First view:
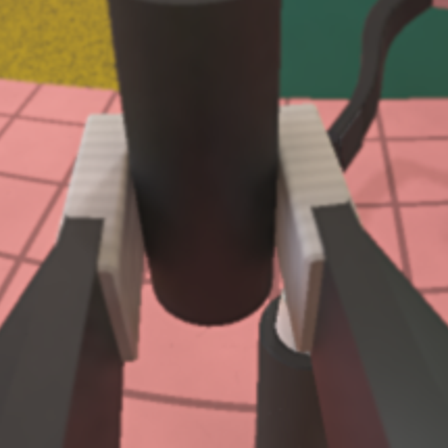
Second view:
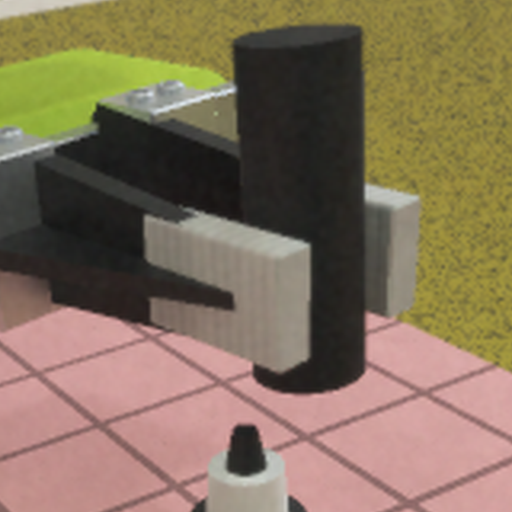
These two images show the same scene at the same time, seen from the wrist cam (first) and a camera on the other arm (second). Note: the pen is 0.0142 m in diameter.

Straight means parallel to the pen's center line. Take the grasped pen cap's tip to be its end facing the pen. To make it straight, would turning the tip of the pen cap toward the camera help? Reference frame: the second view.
No
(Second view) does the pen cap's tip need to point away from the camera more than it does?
yes
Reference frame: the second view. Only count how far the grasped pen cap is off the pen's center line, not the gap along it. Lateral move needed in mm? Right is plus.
-11 mm
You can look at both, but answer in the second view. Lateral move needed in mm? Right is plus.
-11 mm
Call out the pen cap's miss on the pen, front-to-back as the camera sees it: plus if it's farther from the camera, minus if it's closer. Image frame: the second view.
+15 mm
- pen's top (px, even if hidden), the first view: (321, 268)
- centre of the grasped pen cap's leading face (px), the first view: (212, 279)
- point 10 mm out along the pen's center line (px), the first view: (326, 228)
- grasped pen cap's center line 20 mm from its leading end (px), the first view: (206, 194)
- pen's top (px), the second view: (245, 429)
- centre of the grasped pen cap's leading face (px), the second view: (309, 371)
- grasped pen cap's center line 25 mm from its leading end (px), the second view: (303, 228)
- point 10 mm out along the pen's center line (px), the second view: (243, 374)
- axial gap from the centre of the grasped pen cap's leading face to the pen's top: 3 mm
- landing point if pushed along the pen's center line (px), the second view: (308, 385)
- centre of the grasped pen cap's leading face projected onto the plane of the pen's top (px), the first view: (213, 289)
